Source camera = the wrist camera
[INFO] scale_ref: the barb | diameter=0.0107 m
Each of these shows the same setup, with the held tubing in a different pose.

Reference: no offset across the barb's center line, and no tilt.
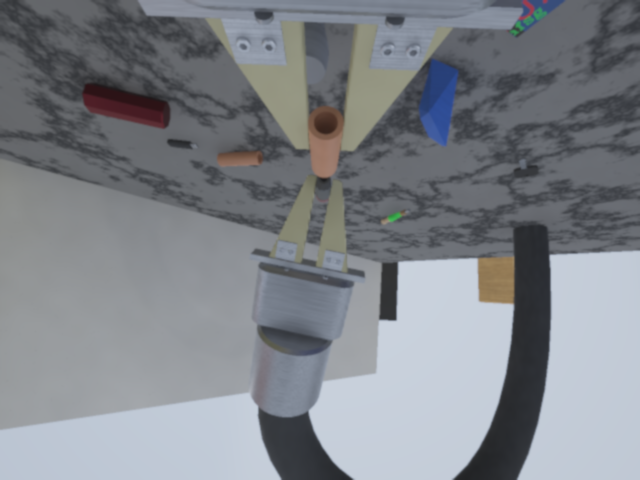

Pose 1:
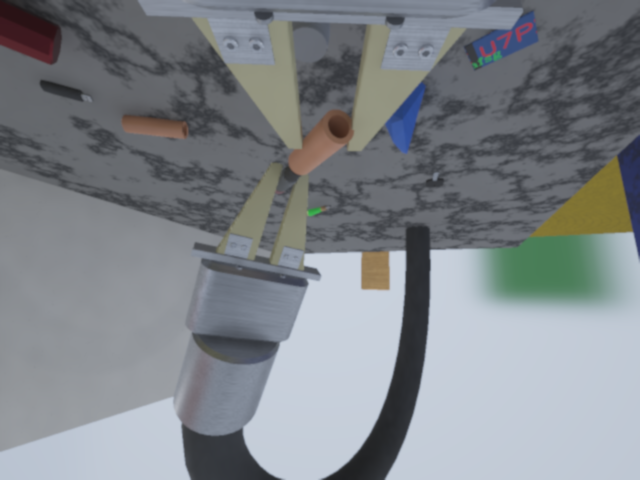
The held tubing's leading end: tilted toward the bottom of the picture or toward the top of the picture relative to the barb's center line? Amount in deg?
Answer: 0°
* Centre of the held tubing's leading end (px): (300, 162)

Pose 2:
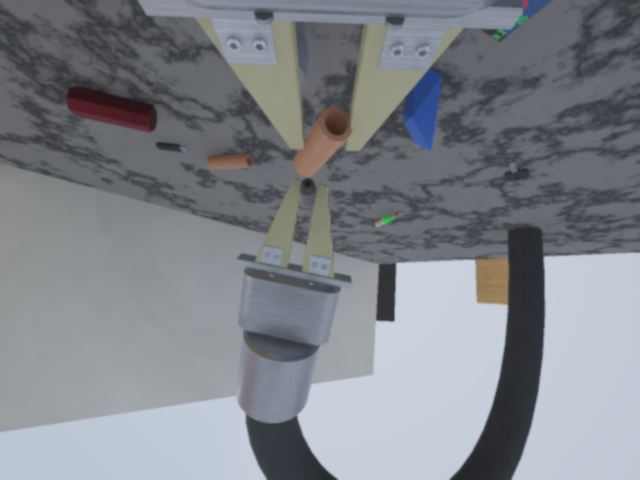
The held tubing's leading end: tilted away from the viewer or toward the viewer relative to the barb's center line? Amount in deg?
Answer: Away, 3°
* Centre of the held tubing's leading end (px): (305, 164)

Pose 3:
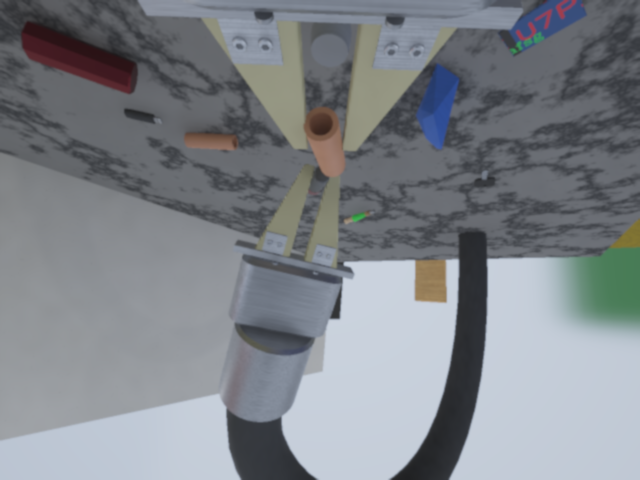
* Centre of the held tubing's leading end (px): (332, 164)

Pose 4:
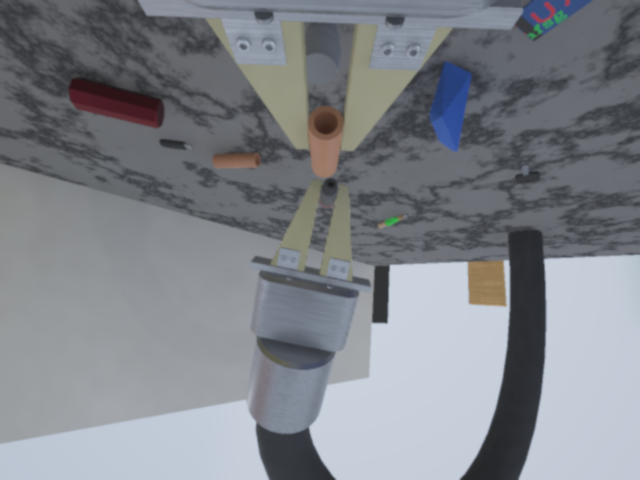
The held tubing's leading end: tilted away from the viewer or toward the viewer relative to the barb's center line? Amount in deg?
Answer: Away, 1°
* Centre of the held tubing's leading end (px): (324, 165)

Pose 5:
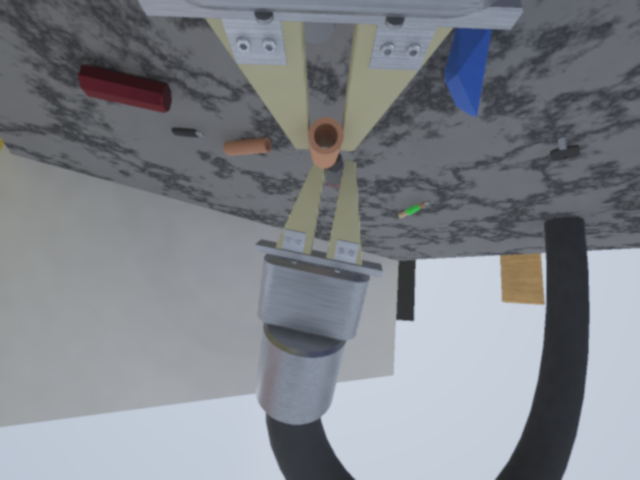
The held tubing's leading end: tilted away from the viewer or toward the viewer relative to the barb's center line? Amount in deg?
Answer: Away, 13°
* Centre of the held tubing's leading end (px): (324, 155)

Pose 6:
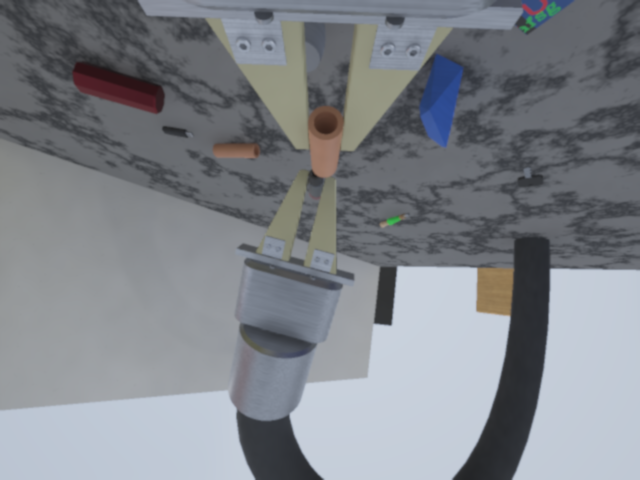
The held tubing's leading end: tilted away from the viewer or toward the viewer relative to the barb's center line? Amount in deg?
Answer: 0°
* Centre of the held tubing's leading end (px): (324, 165)

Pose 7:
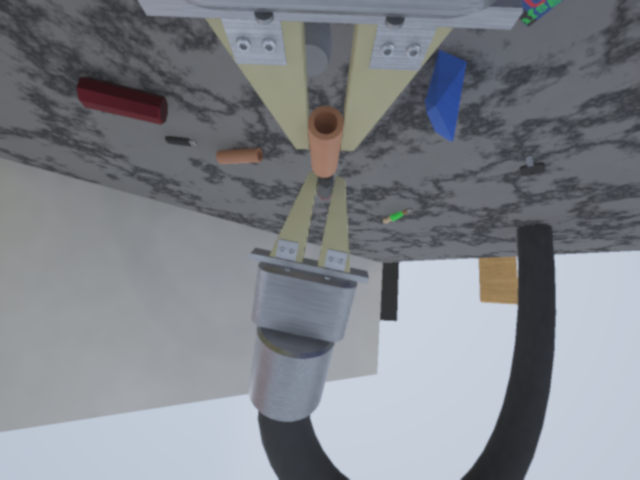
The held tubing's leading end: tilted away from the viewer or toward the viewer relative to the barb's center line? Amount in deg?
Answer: 0°
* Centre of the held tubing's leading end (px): (324, 165)
